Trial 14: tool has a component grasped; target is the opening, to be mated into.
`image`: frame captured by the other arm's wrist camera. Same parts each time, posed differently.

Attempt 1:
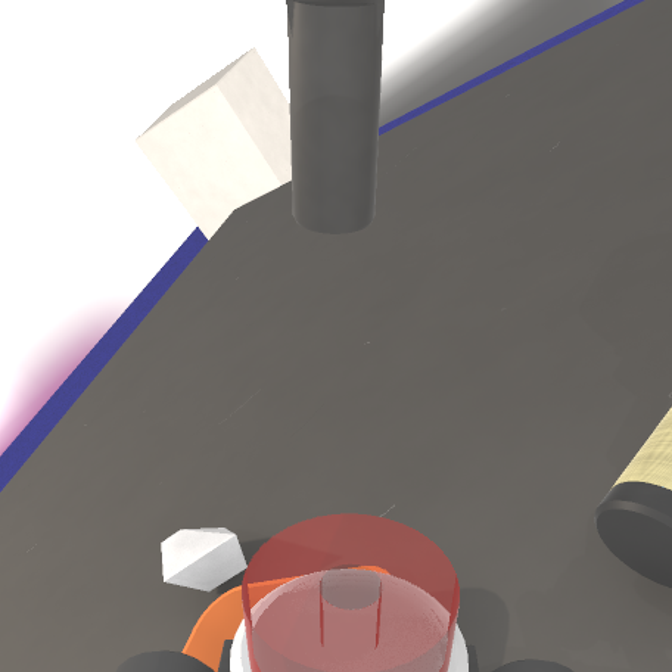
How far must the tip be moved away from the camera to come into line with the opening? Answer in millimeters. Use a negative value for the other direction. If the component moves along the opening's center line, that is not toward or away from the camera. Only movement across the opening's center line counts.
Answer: 0

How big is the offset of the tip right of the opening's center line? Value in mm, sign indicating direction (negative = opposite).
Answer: -1

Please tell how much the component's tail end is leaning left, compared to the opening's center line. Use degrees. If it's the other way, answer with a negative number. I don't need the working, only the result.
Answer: -1

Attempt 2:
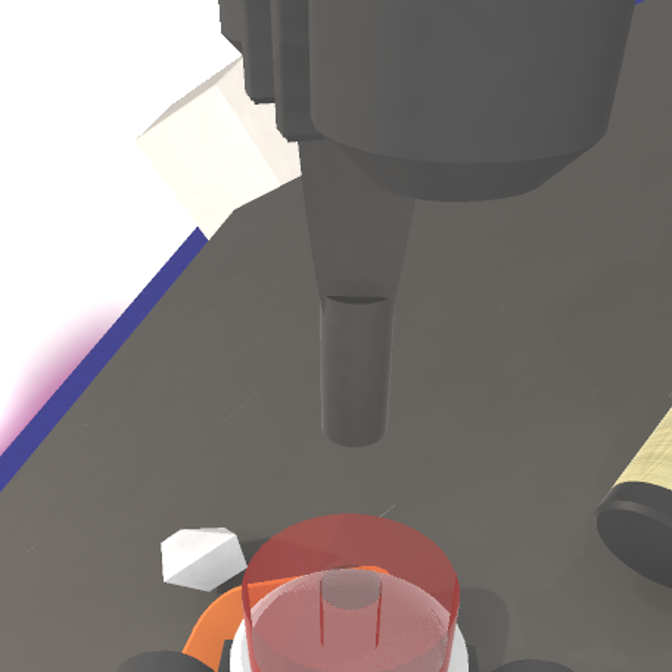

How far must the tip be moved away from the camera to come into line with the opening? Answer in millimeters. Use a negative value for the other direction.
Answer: 0

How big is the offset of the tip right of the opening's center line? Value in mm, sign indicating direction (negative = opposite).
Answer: 0

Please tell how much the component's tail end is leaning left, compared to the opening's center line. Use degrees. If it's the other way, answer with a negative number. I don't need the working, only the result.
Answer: 0

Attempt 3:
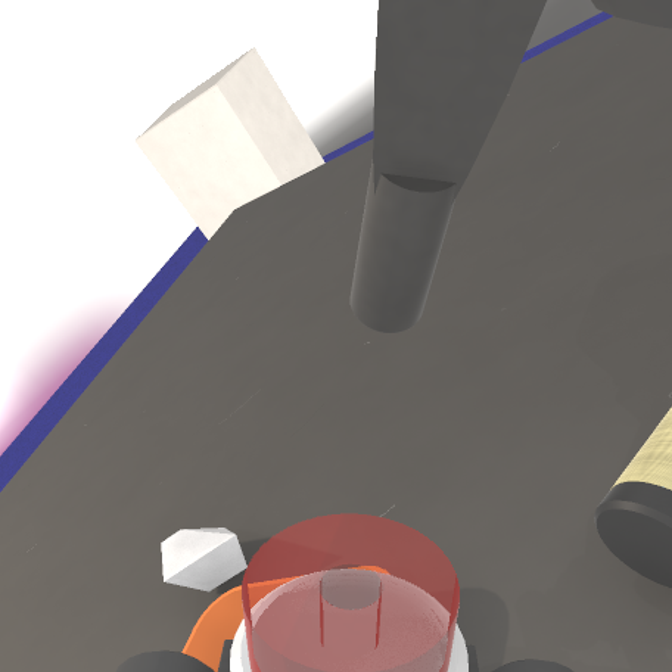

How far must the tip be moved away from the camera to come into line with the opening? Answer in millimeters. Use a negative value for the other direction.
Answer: 0

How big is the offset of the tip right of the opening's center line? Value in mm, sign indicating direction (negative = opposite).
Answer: 2

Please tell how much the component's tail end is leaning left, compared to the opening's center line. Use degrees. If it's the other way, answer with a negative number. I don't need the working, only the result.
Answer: -7

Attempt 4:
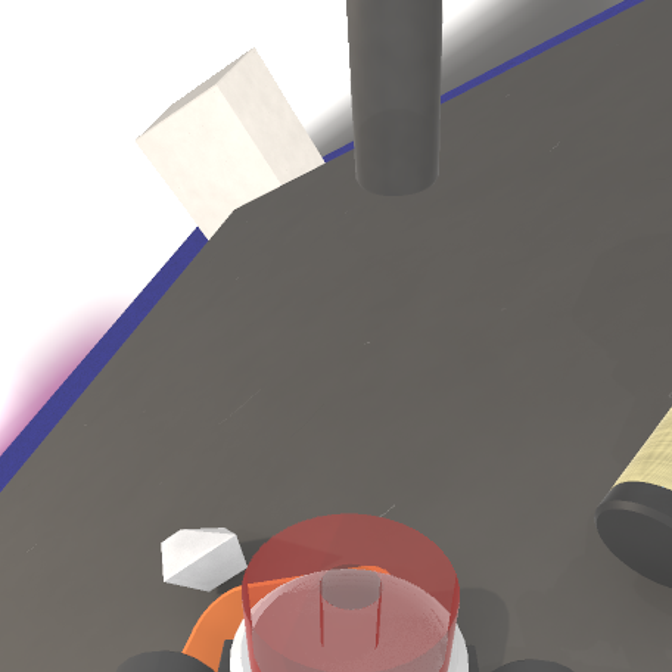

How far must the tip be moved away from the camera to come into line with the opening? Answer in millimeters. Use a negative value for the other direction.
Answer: -1

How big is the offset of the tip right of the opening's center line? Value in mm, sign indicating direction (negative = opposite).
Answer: 2

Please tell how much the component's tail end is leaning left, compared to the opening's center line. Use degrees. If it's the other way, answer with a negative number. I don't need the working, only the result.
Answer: 4
